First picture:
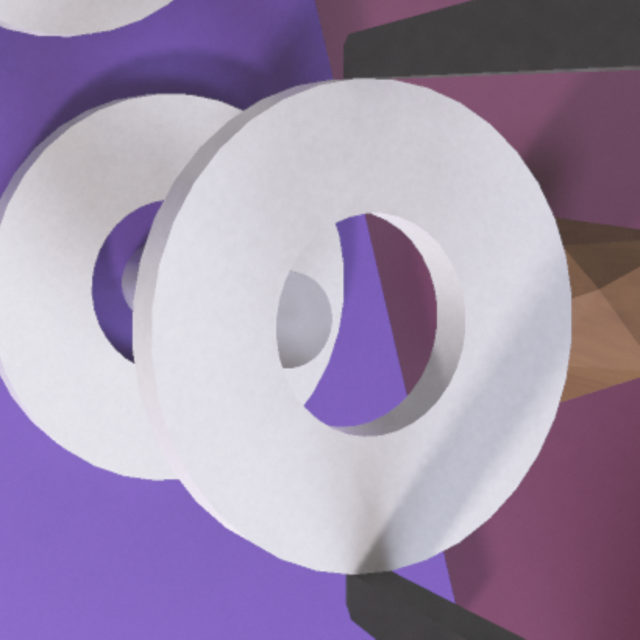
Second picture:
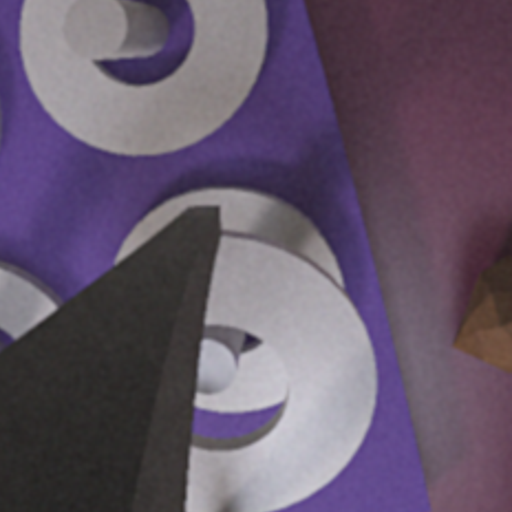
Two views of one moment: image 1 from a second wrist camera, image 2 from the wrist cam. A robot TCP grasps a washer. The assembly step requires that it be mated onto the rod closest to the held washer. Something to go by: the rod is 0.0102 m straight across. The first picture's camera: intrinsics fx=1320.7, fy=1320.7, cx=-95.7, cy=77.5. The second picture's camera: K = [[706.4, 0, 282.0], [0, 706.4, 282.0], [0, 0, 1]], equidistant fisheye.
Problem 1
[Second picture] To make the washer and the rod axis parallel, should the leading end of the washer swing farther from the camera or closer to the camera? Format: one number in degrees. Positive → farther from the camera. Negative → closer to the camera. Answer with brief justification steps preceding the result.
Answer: Leading end at (218, 379)
10 mm back along its center line: (214, 409)
If it were straight, that would be at (210, 409)
The difference has a component of 1.1 px closer to the camera
At about 5.93 px/mm, that's 1.1 / 5.93 = 0.2 mm
Its tail end leans asin(0.2 / 10) = 1° that way, so its leading end points farther from the camera
Answer: -1
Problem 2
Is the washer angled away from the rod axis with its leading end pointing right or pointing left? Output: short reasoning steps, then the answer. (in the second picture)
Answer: Leading end at (218, 379)
10 mm back along its center line: (214, 409)
If it were straight, that would be at (210, 409)
The difference has a component of 3.7 px right
At about 6.91 px/mm, that's 3.7 / 6.91 = 0.5 mm
Its tail end leans asin(0.5 / 10) = 3° that way, so its leading end points left
Answer: left
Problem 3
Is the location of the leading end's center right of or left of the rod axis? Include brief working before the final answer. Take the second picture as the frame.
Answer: Leading end at (218, 379), rod at (206, 367)
Gap along the axis ≈ 6.2 mm
Pushed straight on, it lands at (223, 362)
Its miss has a component of 15.2 px right
Scale that way ≈ 6.03 px/mm
Offset = 15.2 / 6.03 = 2.5 mm
Answer: right
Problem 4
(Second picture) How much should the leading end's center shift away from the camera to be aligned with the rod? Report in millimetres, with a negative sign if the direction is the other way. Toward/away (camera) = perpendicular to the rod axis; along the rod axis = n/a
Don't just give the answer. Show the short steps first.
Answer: The second picture: leading end at (218, 379), rod at (206, 367)
The first picture: leading end at (347, 318), rod at (289, 319)
Let g be the gap along the axis, d the offset away from the second picture's camera, and s the offset to the right in the second picture
s ≈ 2.5 mm
In the second picture it looks 1.1 mm out along the axis: 0.46 g + 0.89 d - 0.02 s = 1.1
In the first picture it looks 5.4 mm out along the axis: 0.52 g - 0.03 d + 0.86 s = 5.4
Solving: g = 6.1 mm, d = -1.9 mm
Answer: +1.9
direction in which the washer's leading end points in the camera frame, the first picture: [-0.29, 0.03, 0.96]
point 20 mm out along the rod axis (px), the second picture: (186, 428)
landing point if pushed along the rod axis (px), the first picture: (314, 309)
